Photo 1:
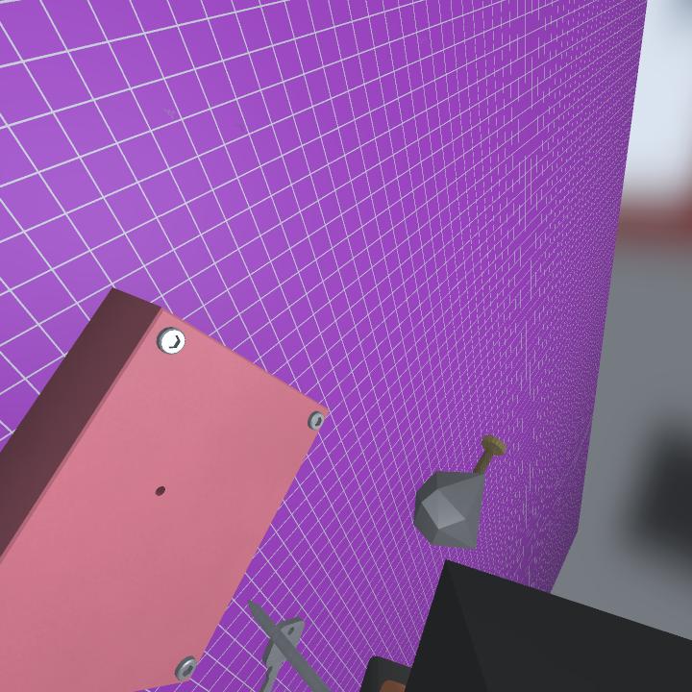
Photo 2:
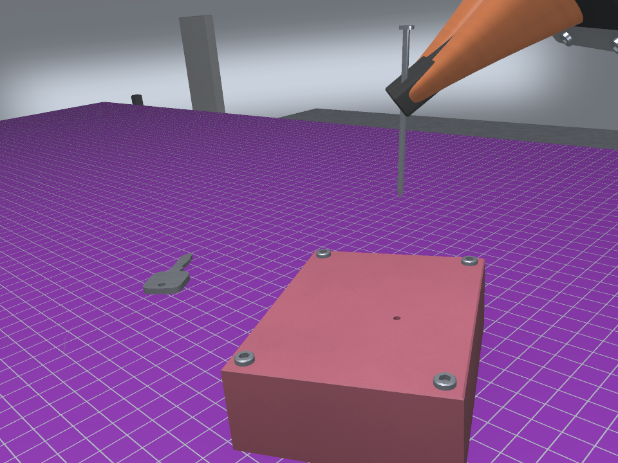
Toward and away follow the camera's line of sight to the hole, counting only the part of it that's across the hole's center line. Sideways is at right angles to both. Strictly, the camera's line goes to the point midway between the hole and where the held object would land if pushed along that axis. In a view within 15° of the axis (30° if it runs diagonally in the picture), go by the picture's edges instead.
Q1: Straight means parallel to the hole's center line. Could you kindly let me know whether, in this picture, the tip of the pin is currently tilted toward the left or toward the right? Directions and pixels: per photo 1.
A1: The tip is tilted toward the right.

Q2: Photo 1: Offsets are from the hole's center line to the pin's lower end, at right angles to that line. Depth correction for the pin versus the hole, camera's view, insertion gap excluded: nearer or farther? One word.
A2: farther

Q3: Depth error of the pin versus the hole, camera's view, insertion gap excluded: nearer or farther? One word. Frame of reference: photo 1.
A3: nearer

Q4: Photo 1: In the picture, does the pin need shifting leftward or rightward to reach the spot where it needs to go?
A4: It needs shifting rightward.

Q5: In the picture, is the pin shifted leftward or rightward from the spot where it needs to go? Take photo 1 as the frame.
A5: It's shifted leftward.

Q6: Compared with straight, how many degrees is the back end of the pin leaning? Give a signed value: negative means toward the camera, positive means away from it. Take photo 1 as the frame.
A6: -3°
